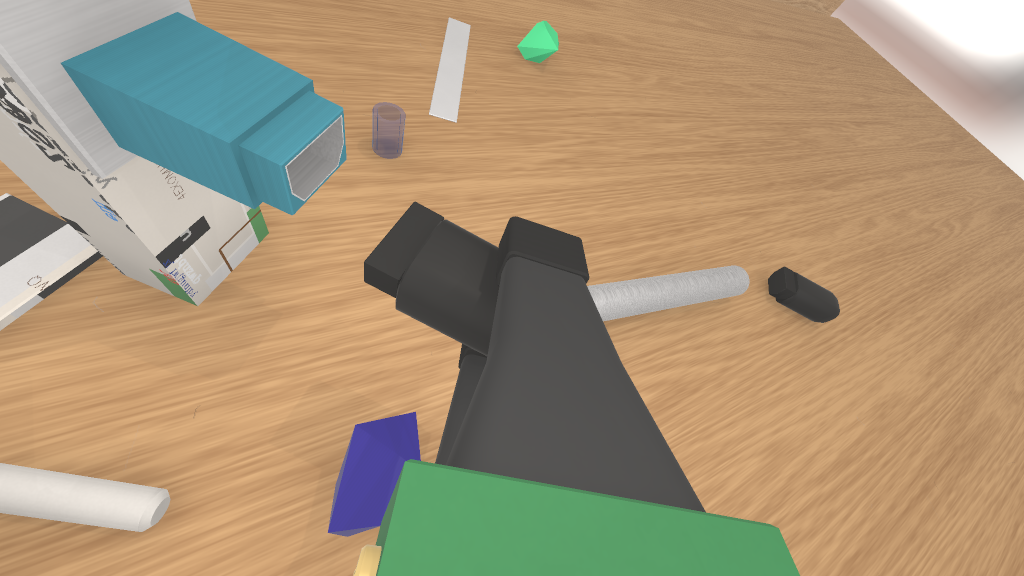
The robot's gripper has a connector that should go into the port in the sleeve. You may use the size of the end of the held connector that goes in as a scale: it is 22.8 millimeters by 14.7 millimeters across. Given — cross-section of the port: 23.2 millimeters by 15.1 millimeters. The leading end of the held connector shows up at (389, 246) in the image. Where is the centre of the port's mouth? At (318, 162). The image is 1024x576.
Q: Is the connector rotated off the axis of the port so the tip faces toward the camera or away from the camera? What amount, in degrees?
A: 2 degrees away
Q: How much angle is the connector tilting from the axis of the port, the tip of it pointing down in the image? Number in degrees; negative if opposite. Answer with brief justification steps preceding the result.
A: Tip at (389, 246)
20 mm back along its center line: (457, 283)
If it were straight, that would be at (459, 279)
The difference has a component of 3.6 px down in the image
At about 3.8 px/mm, that's 3.6 / 3.8 = 0.9 mm
Its tail end leans asin(0.9 / 20) = 3° that way, so its tip points up in the image
Answer: -3
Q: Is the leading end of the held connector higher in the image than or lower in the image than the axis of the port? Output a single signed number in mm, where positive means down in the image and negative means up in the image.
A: +12.2
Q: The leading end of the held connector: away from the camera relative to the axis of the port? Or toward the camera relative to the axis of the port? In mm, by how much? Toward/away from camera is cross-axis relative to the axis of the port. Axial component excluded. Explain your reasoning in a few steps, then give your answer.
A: Tip at (389, 246), port at (318, 162)
Gap along the axis ≈ 28.0 mm
Pushed straight in, it lands at (284, 197)
Its miss has a component of 16.0 px toward the camera
Scale that way ≈ 2.03 px/mm
Offset = 16.0 / 2.03 = 7.9 mm
Answer: 7.9 mm toward
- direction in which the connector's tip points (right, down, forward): [-0.88, -0.47, -0.07]
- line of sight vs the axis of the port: 64 degrees
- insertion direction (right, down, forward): [-0.90, -0.42, -0.10]
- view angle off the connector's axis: 75 degrees
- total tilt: 3 degrees
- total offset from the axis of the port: 14.5 mm
